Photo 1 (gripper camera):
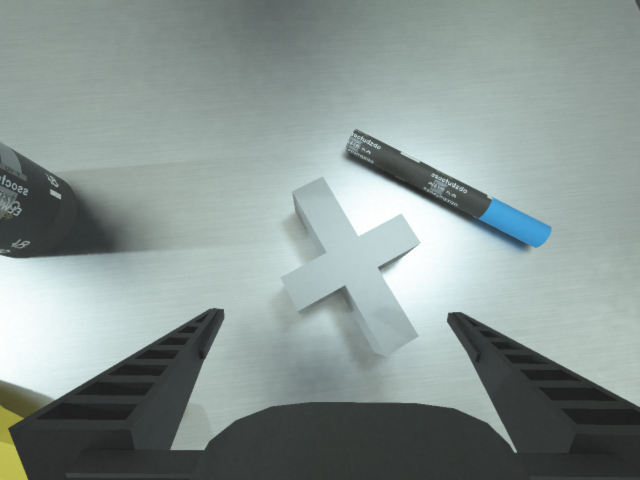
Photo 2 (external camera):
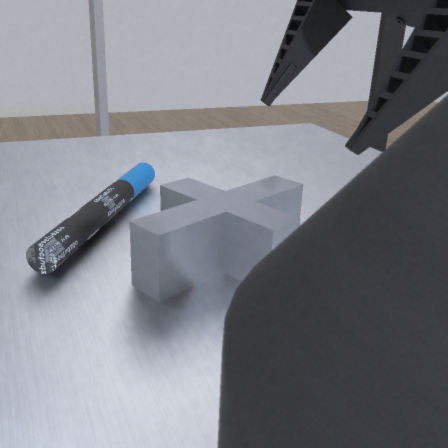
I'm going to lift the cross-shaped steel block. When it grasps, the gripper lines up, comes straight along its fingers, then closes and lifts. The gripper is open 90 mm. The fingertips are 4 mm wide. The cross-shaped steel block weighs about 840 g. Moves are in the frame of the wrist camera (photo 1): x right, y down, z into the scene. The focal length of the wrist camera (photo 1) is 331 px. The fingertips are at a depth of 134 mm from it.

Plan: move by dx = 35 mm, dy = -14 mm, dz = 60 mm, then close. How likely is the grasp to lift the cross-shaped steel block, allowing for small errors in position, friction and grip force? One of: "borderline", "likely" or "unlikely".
unlikely

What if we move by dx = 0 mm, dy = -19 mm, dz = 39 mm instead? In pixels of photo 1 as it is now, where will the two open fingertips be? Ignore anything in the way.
[246, 260] and [418, 263]

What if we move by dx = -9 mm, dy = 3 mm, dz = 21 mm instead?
[218, 308] and [410, 311]
